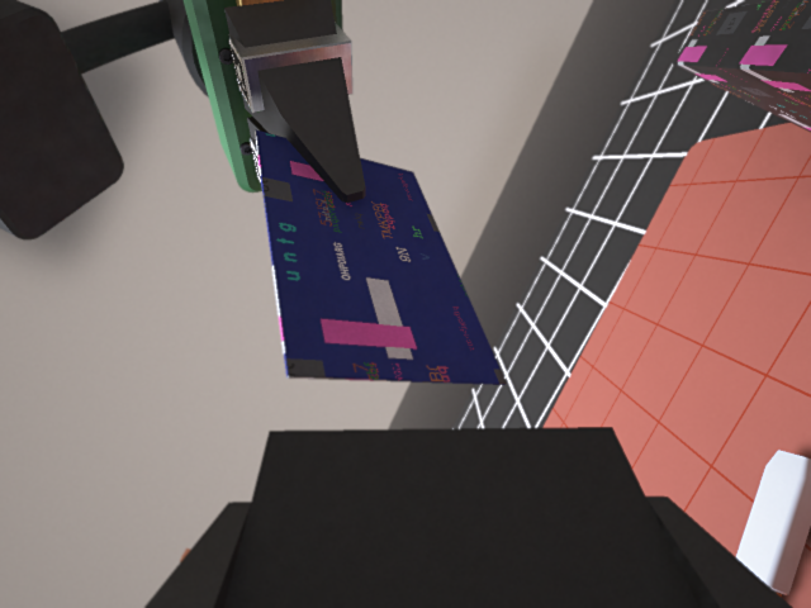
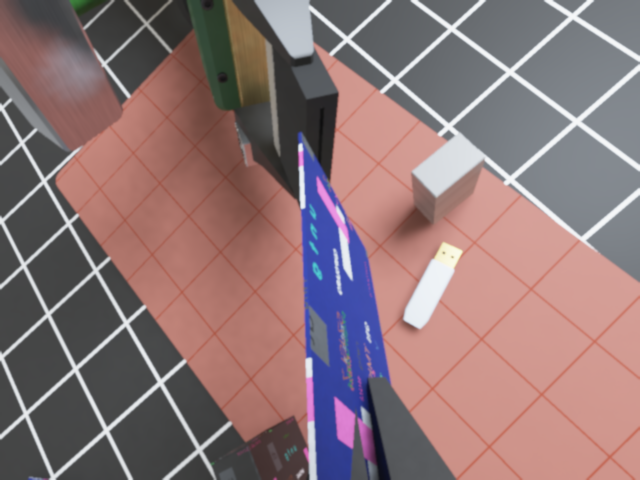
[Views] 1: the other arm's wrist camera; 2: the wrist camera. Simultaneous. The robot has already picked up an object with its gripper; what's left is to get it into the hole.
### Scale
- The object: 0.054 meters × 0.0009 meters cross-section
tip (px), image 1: (409, 381)
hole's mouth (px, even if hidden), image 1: (440, 446)
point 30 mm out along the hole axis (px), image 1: (429, 345)
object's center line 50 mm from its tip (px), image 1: (363, 228)
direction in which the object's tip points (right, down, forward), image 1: [0.25, 0.76, -0.61]
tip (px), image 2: (337, 200)
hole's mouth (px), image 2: (318, 169)
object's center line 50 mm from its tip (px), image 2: (356, 347)
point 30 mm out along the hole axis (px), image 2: (351, 241)
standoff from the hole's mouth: 1.75 cm
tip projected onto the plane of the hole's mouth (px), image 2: (319, 159)
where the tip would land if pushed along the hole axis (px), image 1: (412, 446)

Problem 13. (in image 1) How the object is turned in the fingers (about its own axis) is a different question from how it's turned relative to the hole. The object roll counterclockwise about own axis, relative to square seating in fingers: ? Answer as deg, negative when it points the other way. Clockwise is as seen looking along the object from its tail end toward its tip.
23

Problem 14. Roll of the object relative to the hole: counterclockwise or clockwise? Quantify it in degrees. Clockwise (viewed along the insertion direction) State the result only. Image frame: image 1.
counterclockwise, 23 deg

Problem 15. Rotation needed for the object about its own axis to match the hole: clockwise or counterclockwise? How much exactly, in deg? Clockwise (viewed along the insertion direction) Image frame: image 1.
clockwise, 23 deg

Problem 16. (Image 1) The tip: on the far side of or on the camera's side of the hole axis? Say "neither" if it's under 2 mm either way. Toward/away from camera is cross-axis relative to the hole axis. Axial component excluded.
neither

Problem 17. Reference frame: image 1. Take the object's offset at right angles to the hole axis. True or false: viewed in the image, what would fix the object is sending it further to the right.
True

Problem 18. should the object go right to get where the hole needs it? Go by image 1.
yes

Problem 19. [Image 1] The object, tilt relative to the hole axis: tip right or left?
right

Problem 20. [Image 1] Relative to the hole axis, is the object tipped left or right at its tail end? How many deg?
left, 12 deg

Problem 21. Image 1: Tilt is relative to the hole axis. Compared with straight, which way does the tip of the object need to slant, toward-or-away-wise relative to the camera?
Toward the camera

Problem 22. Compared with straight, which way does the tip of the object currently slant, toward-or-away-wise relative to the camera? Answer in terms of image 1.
Away from the camera

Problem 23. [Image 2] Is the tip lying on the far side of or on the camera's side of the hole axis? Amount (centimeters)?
camera's side, 0.50 cm

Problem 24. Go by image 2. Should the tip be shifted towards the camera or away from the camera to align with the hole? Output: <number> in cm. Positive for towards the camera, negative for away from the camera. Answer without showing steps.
-0.50
